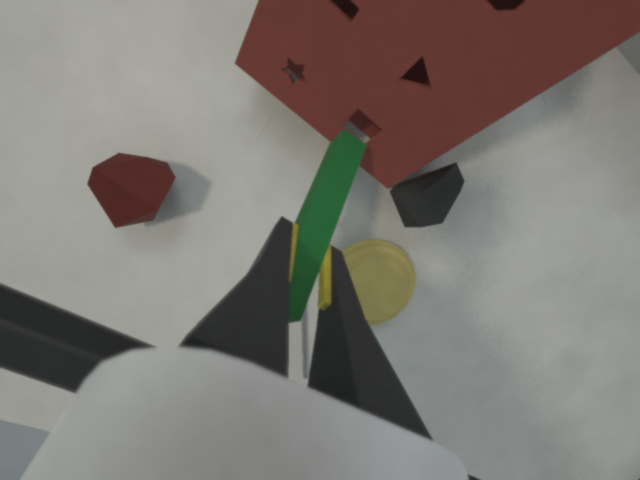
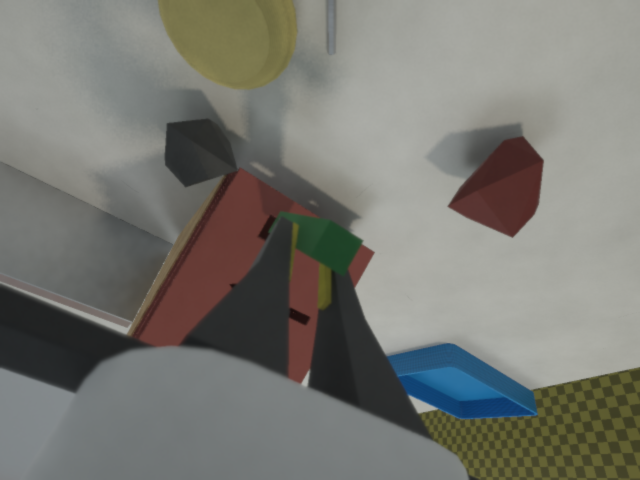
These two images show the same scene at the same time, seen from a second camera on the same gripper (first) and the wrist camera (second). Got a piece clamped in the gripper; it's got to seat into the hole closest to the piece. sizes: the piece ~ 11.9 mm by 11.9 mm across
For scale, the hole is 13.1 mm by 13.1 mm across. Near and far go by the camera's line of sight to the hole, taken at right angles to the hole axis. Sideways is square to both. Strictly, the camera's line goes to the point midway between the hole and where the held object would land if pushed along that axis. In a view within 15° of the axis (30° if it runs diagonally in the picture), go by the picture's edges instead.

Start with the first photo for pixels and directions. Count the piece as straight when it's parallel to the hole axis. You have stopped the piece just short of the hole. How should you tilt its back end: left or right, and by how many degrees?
Left, 6°
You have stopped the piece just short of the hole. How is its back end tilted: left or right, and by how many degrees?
Right, 6°
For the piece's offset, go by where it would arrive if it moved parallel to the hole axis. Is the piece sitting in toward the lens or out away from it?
out
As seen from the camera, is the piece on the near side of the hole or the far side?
far
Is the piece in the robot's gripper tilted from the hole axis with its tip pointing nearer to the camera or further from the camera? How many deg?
Nearer, 1 degree
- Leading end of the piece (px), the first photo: (347, 144)
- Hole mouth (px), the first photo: (361, 128)
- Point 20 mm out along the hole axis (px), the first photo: (343, 159)
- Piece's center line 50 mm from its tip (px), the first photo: (308, 240)
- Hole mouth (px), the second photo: (275, 231)
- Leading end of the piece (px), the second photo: (284, 227)
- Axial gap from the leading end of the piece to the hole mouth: 0.79 cm
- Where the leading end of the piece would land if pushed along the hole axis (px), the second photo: (280, 225)
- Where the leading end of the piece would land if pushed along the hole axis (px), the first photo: (354, 132)
